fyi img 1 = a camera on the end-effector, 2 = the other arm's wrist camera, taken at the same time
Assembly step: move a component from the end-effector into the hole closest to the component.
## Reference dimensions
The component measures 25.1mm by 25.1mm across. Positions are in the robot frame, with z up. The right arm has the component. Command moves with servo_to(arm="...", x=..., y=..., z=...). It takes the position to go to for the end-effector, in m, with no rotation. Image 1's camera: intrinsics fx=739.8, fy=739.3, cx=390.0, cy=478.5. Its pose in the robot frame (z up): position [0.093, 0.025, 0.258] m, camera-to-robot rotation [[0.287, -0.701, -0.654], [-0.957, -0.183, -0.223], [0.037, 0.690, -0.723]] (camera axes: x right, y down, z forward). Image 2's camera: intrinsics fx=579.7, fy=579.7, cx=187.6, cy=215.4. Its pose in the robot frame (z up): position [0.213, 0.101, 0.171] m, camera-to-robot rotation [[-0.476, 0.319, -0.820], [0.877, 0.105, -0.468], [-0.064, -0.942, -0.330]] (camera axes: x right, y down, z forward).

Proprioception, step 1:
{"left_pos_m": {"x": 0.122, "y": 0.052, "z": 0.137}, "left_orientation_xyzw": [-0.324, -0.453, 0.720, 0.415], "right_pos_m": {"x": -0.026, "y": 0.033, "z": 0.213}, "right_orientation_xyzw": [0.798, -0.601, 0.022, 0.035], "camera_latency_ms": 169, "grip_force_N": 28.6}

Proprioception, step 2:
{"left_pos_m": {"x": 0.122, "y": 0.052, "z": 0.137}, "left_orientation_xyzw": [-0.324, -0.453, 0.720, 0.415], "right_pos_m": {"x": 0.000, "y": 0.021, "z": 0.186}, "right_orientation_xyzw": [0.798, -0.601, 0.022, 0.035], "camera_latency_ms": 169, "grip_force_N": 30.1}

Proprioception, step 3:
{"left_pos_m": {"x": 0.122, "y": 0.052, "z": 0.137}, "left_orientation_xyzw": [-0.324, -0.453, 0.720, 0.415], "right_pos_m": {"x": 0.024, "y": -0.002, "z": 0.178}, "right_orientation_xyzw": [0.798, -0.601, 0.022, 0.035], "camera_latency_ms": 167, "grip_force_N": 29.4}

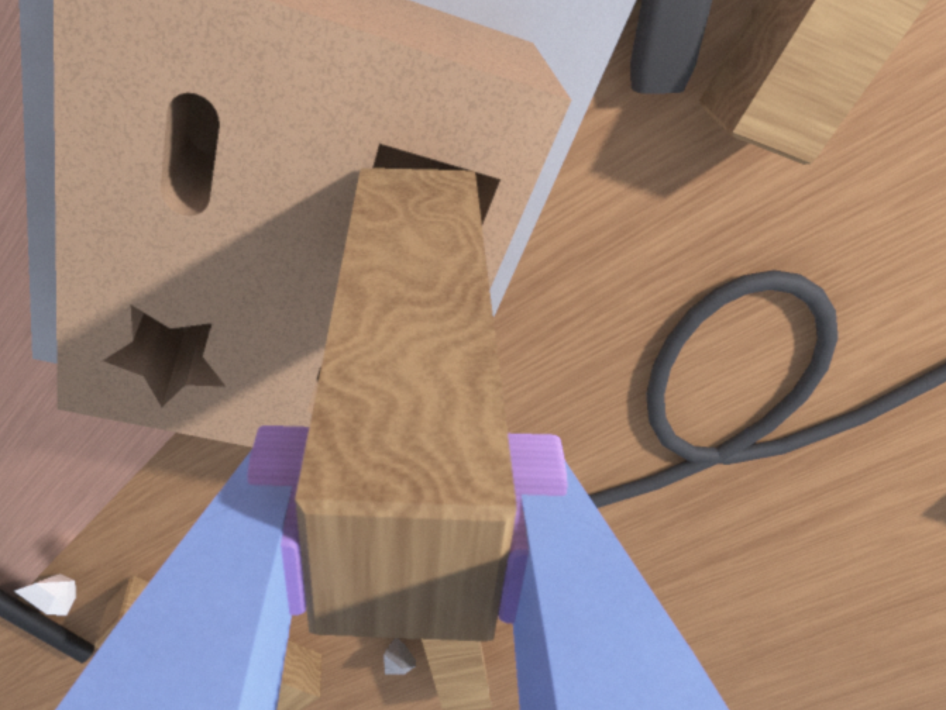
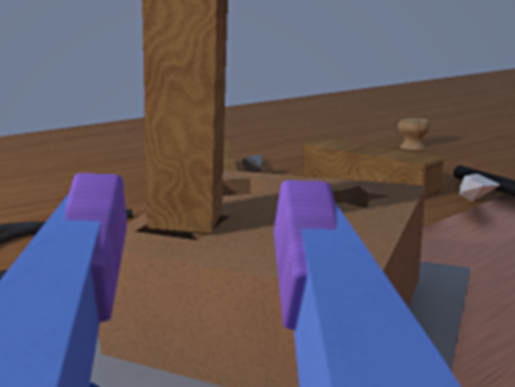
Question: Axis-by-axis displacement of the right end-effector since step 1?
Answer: {"x": 0.050, "y": -0.035, "z": -0.035}

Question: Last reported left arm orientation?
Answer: [-0.324, -0.453, 0.720, 0.415]

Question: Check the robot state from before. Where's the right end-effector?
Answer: {"x": 0.024, "y": -0.002, "z": 0.178}
